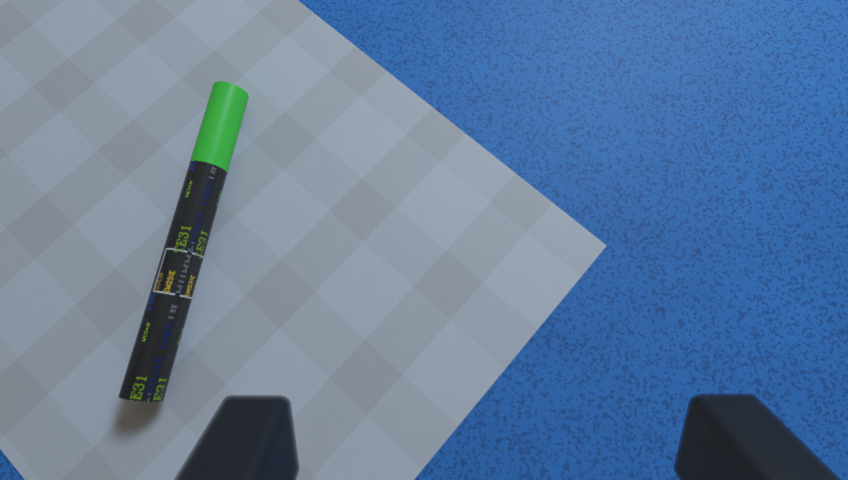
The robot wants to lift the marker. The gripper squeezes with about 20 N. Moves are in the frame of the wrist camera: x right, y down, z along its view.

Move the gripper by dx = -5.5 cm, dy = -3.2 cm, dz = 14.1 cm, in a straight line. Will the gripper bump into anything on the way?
Yes.

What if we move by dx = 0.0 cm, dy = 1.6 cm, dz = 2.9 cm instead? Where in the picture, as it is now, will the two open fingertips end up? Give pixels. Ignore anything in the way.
(329, 450) and (611, 449)

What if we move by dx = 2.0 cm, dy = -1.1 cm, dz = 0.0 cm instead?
(416, 373) and (802, 371)

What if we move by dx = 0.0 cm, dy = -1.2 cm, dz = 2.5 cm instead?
(327, 333) and (617, 332)

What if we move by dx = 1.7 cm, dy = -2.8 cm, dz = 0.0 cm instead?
(395, 270) and (781, 268)
